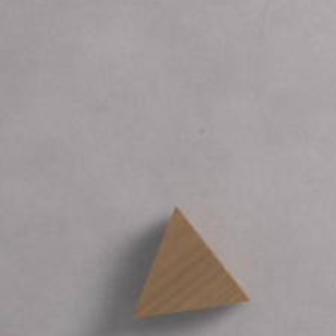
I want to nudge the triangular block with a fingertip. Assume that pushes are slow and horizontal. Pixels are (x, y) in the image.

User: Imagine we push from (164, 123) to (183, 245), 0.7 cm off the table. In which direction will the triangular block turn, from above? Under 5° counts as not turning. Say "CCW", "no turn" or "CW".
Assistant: no turn
